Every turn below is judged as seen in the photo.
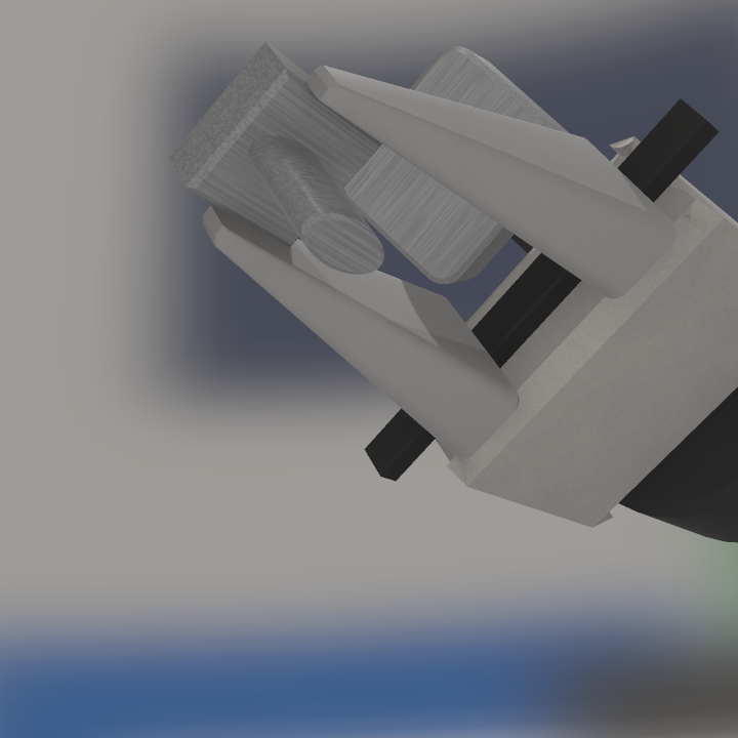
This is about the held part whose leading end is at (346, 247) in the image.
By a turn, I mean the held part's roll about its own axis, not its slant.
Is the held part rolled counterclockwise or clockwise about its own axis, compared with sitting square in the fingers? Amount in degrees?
4 deg clockwise
